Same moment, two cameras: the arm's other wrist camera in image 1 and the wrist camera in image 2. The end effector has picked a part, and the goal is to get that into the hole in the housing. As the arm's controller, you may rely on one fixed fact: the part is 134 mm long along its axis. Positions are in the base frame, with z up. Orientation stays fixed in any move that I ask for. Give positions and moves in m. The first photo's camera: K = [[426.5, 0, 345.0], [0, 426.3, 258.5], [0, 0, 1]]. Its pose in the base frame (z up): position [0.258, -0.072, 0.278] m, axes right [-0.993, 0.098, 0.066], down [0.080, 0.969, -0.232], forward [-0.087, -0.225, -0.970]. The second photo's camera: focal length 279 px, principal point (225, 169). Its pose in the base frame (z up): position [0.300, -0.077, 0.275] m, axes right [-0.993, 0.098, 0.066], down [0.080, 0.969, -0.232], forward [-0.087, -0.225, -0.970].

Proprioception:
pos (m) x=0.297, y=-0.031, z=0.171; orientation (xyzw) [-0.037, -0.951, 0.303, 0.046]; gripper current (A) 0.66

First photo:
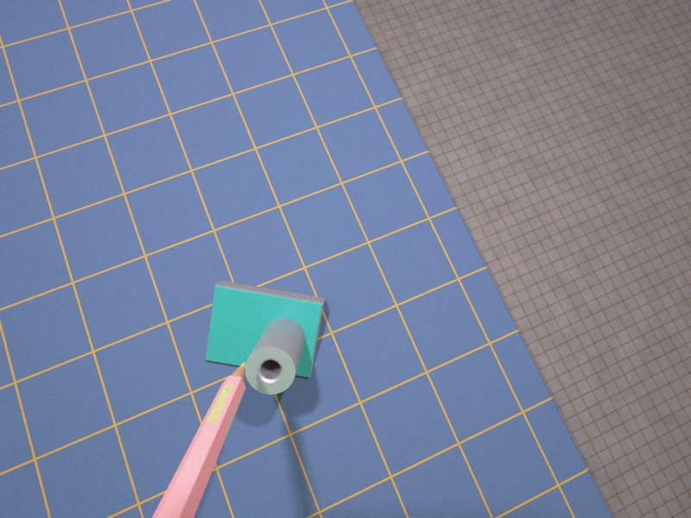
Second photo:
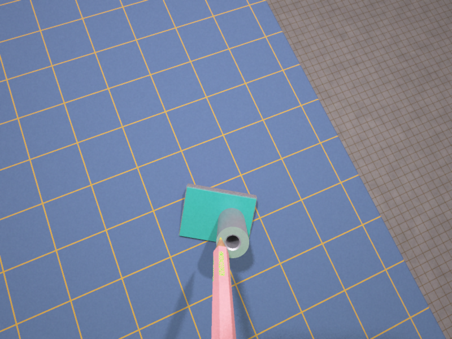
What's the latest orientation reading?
[-0.037, -0.951, 0.303, 0.046]
